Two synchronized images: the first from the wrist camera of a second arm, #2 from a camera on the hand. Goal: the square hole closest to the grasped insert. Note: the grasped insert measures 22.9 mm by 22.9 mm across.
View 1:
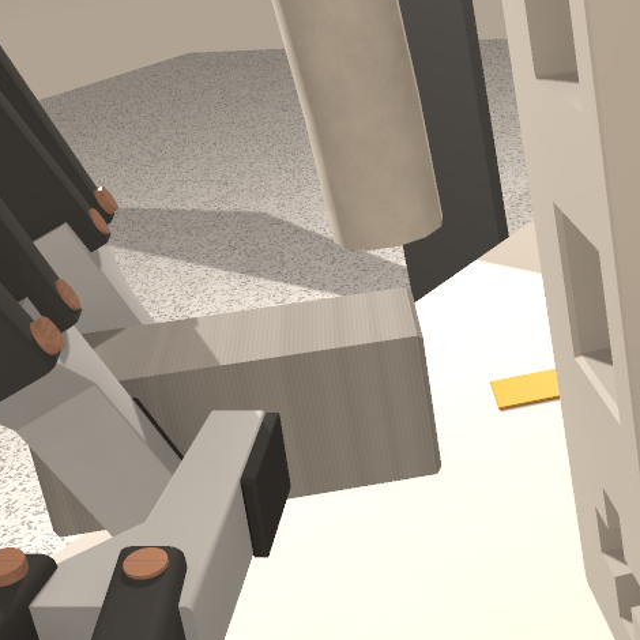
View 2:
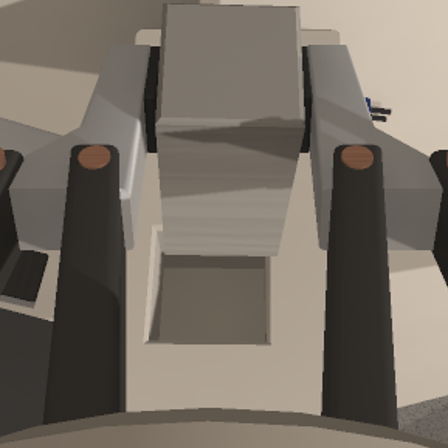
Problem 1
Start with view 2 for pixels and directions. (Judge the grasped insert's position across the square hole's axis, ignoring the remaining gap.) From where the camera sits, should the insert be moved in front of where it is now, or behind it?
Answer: in front
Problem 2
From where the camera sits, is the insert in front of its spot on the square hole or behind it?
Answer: behind
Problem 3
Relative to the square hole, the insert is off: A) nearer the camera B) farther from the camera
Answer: B
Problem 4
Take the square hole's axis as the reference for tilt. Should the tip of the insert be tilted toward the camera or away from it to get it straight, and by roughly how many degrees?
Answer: Toward the camera, 3°
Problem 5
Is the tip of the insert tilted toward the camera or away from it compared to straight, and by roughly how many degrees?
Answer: Away from the camera, 3°
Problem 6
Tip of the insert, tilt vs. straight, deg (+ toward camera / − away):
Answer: -3°
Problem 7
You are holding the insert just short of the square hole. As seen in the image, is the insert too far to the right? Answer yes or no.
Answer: Yes
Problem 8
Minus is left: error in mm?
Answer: 4 mm
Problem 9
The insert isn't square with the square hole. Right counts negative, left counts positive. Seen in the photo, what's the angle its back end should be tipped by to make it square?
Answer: 3°
